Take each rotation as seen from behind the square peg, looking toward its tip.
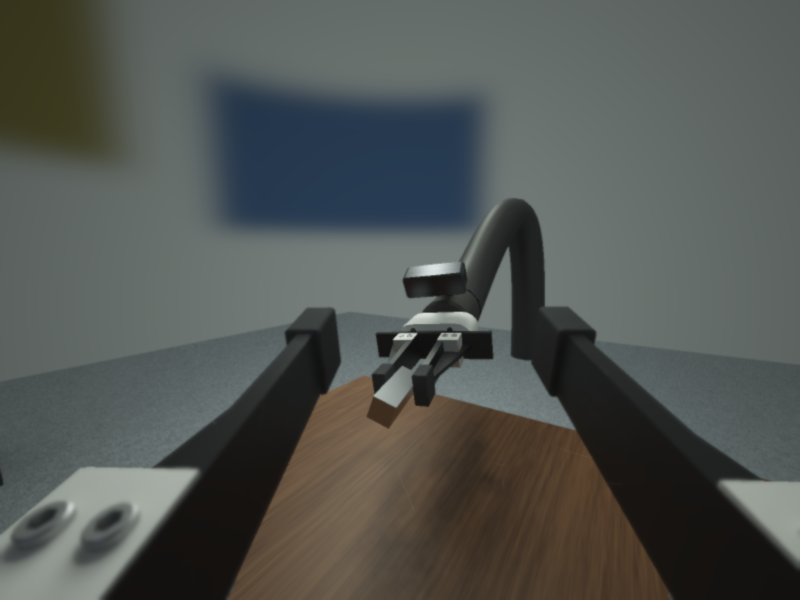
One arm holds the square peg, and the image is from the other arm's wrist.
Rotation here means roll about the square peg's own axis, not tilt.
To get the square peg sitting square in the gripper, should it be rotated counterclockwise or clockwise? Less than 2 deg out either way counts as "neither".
Clockwise
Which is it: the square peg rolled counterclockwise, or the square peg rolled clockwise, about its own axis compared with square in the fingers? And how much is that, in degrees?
Counterclockwise, 25 deg
